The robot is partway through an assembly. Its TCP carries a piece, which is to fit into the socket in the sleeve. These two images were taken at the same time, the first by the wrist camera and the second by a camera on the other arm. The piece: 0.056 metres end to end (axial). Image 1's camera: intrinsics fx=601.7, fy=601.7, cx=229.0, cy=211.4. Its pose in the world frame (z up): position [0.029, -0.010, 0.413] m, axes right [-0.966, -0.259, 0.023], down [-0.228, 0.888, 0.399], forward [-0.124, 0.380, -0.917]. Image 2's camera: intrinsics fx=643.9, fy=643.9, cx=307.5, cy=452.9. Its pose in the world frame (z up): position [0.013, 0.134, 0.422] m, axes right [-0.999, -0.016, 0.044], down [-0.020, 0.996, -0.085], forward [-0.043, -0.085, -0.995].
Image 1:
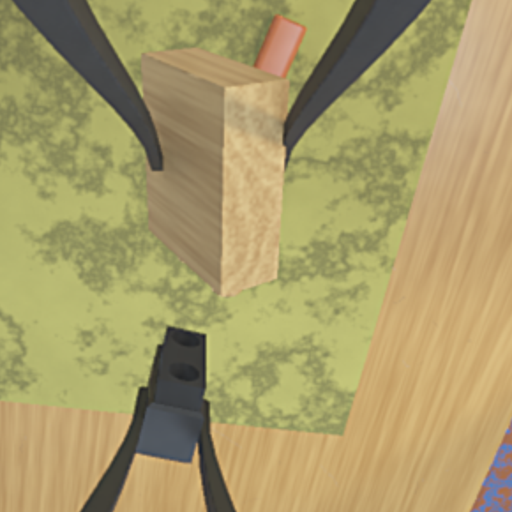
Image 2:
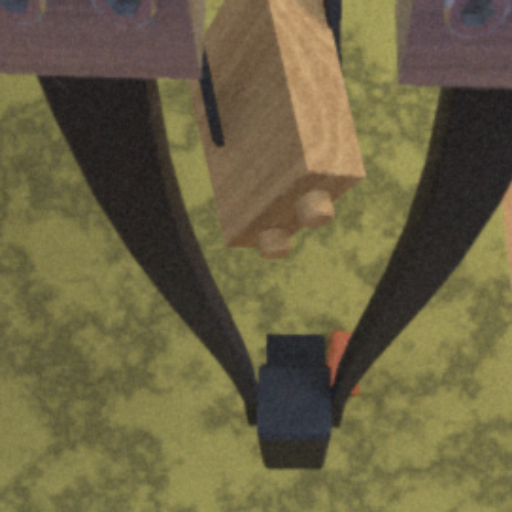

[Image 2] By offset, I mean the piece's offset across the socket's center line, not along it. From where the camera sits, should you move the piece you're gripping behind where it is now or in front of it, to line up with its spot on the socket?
Behind
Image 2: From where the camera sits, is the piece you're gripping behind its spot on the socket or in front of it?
In front
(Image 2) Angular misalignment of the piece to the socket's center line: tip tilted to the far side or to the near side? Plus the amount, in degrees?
far side, 10°
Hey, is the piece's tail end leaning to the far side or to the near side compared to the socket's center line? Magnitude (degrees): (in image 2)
near side, 10°
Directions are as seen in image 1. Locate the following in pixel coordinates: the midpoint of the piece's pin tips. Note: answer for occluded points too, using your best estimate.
(208, 273)
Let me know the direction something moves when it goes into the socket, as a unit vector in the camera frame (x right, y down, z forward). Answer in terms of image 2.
[-0.01, 0.98, -0.22]
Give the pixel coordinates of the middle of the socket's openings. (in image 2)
(295, 360)
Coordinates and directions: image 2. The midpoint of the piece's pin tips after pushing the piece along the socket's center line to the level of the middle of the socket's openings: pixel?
(294, 350)
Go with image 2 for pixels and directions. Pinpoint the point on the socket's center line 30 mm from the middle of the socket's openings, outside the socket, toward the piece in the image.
(297, 248)
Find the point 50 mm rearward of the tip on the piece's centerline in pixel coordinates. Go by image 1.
(209, 91)
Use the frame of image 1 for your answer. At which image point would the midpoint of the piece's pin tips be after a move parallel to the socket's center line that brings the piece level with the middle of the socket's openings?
(183, 365)
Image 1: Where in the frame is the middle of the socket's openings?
(185, 354)
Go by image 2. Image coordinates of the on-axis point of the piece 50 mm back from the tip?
(251, 43)
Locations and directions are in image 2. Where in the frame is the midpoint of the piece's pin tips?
(296, 239)
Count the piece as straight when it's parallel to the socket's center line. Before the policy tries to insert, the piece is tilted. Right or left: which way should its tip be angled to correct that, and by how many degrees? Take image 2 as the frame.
Left, 14 degrees
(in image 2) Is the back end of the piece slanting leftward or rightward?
It slants leftward.
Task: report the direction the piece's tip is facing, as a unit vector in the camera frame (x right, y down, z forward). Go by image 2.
[0.22, 0.97, -0.03]
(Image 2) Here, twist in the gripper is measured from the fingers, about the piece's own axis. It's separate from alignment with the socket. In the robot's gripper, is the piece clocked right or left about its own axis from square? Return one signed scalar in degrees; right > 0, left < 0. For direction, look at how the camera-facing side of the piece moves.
32
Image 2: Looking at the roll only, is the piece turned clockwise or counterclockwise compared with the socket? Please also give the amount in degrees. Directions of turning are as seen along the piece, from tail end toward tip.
counterclockwise, 32°
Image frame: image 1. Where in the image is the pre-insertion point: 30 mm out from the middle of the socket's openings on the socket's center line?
(210, 261)
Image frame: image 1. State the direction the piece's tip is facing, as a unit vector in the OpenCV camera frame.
[-0.02, 0.90, 0.44]
